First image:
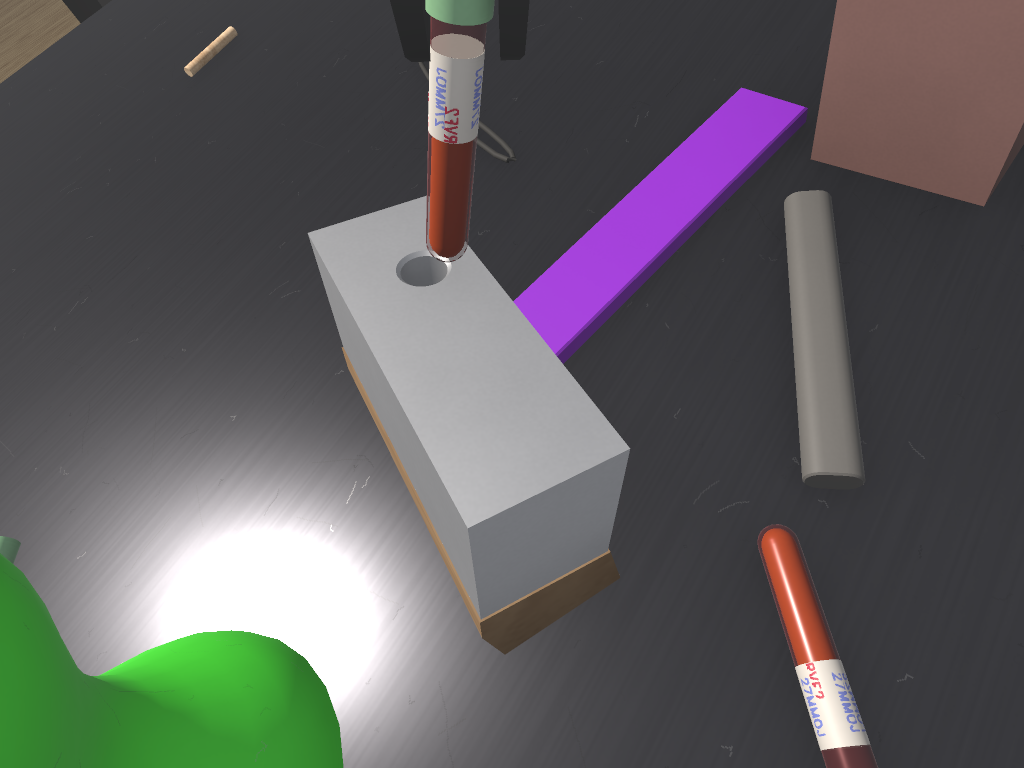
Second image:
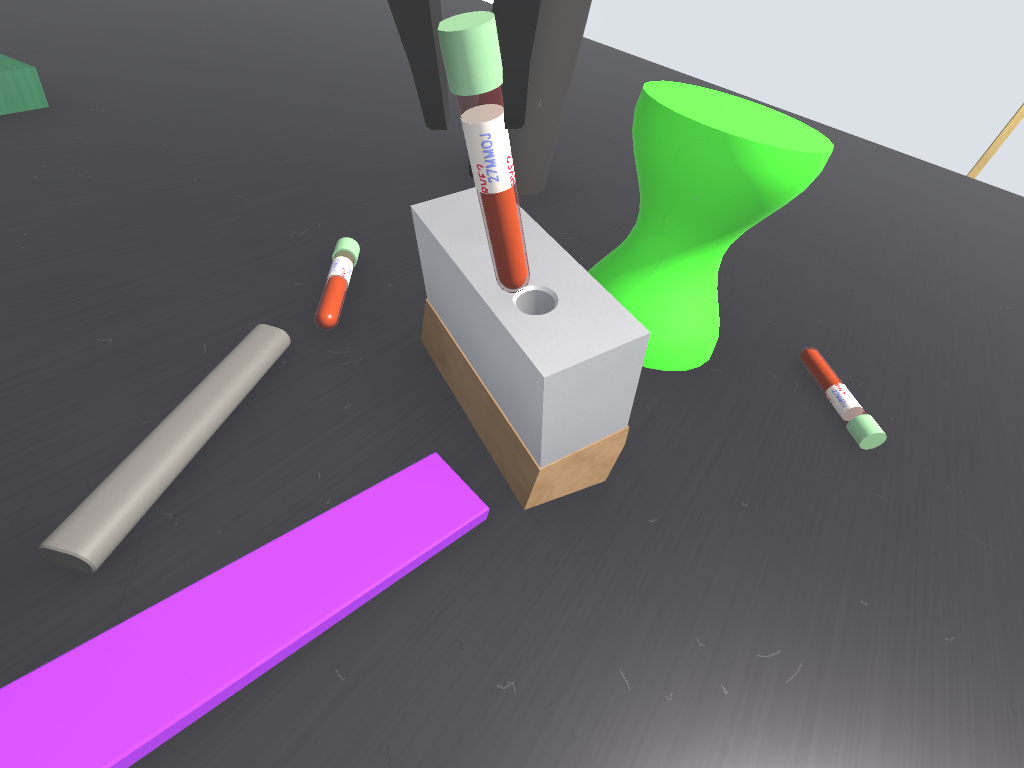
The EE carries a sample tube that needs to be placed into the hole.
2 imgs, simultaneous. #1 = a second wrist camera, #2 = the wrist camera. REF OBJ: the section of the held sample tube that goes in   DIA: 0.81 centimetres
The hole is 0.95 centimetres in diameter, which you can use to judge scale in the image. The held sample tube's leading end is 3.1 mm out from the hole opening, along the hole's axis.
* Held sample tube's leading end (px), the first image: x=446, y=256
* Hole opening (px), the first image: x=423, y=267
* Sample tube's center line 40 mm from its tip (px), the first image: x=457, y=49
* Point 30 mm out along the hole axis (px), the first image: x=401, y=127
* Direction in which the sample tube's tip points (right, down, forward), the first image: [-0.12, 0.64, 0.76]
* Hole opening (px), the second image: x=535, y=299
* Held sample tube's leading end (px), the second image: x=515, y=289
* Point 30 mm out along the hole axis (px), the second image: x=537, y=183
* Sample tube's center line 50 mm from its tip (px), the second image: x=471, y=55
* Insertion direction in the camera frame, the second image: [0.02, 0.65, 0.76]
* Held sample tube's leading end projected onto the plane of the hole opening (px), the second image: x=515, y=298
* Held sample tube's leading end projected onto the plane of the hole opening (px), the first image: x=447, y=269
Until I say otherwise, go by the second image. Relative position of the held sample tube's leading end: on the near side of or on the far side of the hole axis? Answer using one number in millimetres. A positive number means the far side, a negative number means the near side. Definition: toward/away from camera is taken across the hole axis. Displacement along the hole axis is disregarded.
0
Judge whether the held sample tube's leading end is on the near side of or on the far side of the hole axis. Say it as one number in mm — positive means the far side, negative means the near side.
0
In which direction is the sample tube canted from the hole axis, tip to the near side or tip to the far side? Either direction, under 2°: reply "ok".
ok
